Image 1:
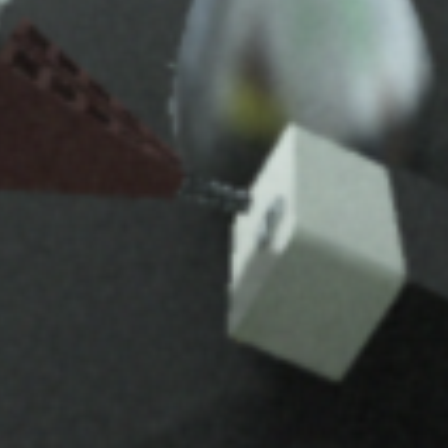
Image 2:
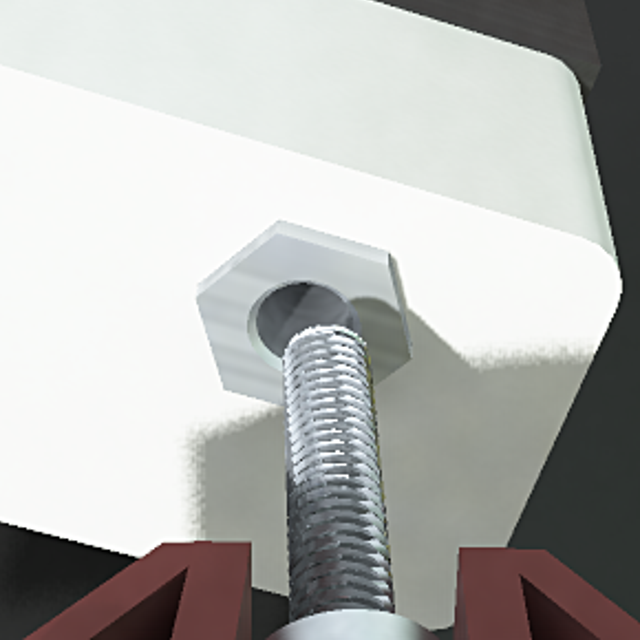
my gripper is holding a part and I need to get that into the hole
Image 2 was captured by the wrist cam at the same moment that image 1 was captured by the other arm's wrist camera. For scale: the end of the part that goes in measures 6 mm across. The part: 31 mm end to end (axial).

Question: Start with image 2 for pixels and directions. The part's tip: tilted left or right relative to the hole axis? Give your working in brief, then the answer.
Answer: Tip at (326, 356)
20 mm back along its center line: (341, 588)
If it were straight, that would be at (304, 564)
The difference has a component of 39.8 px right
At about 17.79 px/mm, that's 39.8 / 17.79 = 2.2 mm
Its rear end leans asin(2.2 / 20) = 6° that way, so its tip points left
Answer: left
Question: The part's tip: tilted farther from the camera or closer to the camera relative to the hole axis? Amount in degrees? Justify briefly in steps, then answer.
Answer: If it were straight, the part would be seen about 35° from end-on
It's seen about 40° from end-on
Its rear end leans 40 - 35 = 5° farther from the camera, so its tip points closer to the camera
Answer: 5 degrees closer
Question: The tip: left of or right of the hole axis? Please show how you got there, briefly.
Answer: Tip at (326, 356), hole at (304, 328)
Gap along the axis ≈ 7.1 mm
Pushed straight in, it lands at (332, 299)
Its miss has a component of 24.4 px right
Scale that way ≈ 13.78 px/mm
Offset = 24.4 / 13.78 = 1.8 mm
Answer: right
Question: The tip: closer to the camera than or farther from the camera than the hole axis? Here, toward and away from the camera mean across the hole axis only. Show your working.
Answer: Image 2: tip at (326, 356), hole at (304, 328)
Image 1: tip at (249, 205), hole at (267, 221)
Let g be the gap along the axis, d the offset away from image 2's camera, and s the offset to the right in image 2
s ≈ 1.8 mm
In image 2 it looks 1.7 mm out along the axis: 0.56 g + 0.83 d - 0.01 s = 1.7
In image 1 it looks 6.3 mm out along the axis: 0.97 g + 0.07 d - 0.22 s = 6.3
Solving: g = 7.1 mm, d = -2.7 mm
Answer: closer
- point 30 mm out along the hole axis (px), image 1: (169, 177)
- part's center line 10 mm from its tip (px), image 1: (215, 194)
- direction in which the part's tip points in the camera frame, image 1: [0.91, 0.32, 0.26]
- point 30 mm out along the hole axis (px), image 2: (263, 637)
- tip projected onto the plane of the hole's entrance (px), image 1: (272, 215)
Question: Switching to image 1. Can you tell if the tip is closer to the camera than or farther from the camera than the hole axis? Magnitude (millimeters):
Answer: 2.5 mm closer
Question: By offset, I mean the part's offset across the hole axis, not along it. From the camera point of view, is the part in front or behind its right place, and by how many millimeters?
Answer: In front, 2.5 mm
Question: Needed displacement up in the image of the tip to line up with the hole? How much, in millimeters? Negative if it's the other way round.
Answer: -2.1
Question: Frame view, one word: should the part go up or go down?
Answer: down
